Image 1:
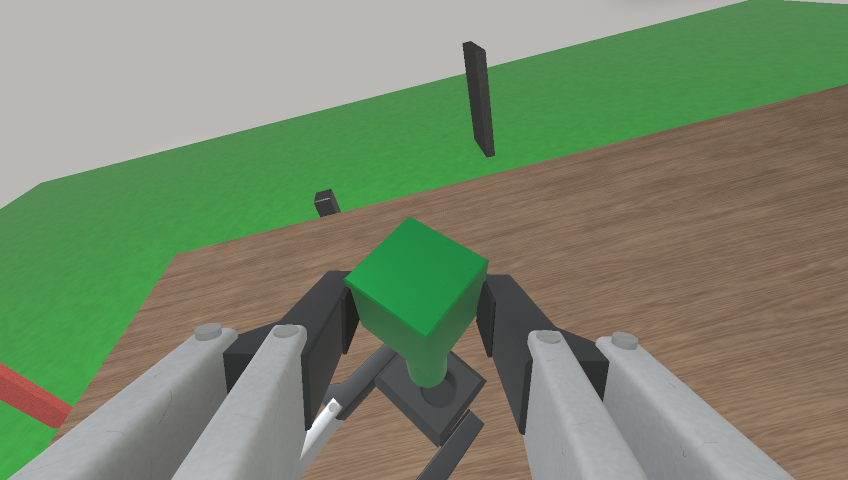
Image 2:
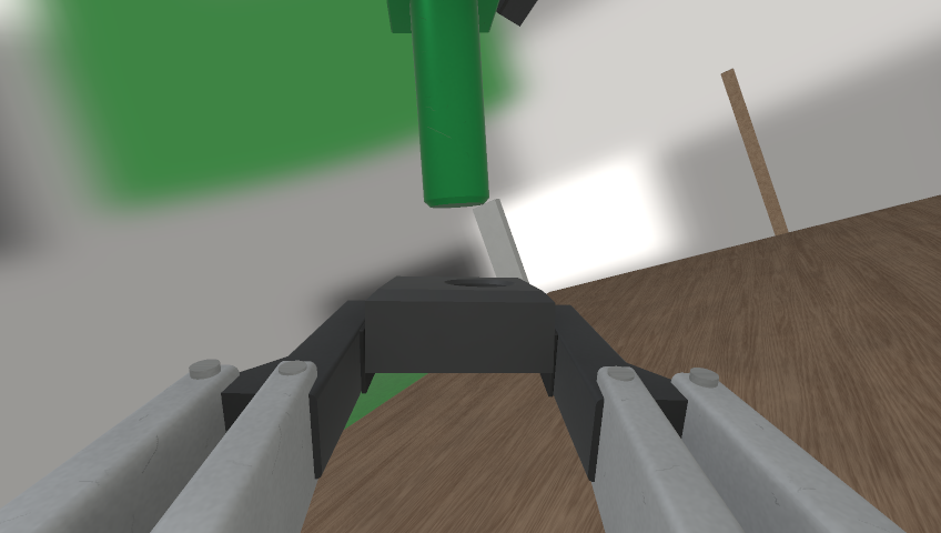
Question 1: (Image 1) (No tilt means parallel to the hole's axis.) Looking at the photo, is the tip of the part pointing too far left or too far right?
It's pointing too far right.
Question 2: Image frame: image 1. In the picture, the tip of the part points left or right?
right
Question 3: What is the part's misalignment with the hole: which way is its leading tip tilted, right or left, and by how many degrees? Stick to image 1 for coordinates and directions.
Right, 4 degrees
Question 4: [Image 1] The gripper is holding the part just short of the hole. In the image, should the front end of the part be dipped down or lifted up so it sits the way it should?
up
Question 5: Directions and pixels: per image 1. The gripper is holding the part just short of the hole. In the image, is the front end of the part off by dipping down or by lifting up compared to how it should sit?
down
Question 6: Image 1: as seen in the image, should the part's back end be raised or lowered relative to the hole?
it should be lowered.
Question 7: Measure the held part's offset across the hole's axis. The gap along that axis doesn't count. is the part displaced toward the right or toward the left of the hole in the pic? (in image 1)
toward the left
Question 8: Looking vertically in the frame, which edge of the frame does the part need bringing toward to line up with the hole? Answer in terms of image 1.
The bottom edge
